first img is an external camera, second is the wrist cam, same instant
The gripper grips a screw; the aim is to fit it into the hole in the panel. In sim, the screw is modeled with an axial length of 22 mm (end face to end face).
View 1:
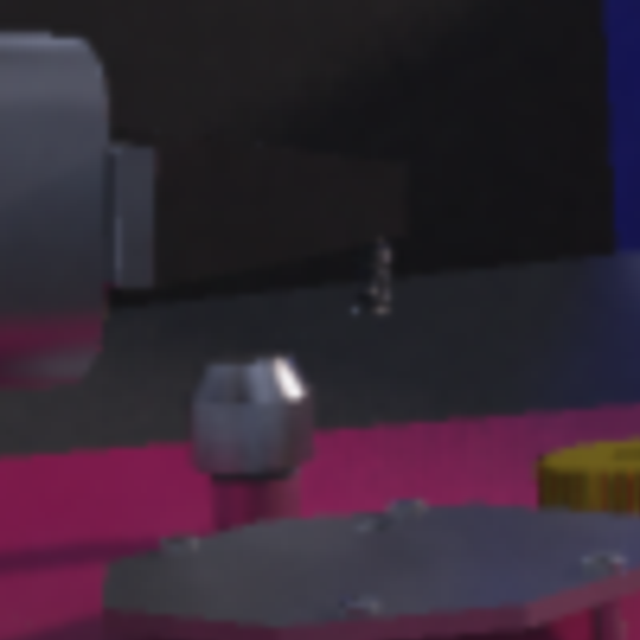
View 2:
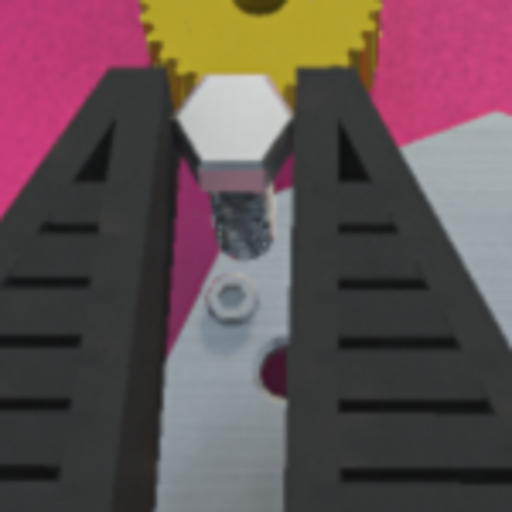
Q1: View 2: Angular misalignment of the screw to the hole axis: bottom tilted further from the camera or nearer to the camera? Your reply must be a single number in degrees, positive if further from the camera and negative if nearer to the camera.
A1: -2
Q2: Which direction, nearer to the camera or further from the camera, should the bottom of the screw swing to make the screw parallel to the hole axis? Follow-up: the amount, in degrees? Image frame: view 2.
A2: 2° further
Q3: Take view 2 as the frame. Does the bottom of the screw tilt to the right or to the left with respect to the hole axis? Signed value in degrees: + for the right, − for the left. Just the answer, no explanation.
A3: -1
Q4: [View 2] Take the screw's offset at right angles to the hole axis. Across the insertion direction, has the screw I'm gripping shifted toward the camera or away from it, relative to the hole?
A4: It has shifted away from the camera.
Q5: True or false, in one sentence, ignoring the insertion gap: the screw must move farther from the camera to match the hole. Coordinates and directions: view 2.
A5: False, it must not move farther from the camera.
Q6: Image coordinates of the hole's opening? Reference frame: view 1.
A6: (379, 525)
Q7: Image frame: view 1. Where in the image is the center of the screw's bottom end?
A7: (371, 313)
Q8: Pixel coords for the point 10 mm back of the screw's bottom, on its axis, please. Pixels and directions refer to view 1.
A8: (371, 256)
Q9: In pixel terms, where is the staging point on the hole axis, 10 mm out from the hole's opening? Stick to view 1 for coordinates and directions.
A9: (376, 468)
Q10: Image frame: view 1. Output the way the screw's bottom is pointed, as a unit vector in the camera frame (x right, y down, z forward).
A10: [0.00, 1.00, 0.02]
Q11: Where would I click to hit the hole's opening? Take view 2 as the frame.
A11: (286, 369)
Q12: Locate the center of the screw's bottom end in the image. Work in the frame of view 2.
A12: (245, 235)
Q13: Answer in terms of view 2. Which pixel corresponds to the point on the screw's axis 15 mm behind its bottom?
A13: (238, 160)
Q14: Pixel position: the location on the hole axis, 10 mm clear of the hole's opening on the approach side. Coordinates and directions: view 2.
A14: (283, 343)
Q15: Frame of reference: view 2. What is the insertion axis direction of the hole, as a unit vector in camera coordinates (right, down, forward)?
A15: [0.02, 0.54, 0.84]
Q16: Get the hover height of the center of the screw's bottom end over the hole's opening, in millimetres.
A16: 36.9
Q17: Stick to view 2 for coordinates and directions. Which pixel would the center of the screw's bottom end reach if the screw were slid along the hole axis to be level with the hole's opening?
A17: (263, 354)
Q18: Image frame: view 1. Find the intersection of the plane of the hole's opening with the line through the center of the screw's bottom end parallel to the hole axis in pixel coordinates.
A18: (382, 521)
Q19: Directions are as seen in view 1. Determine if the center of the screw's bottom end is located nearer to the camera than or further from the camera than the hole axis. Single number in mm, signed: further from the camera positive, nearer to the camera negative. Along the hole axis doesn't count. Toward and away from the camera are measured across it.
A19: 3.4
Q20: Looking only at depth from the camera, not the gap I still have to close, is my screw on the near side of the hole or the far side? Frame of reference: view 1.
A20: It's on the far side.
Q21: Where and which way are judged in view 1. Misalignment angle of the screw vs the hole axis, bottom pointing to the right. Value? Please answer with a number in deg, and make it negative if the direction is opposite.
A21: -2
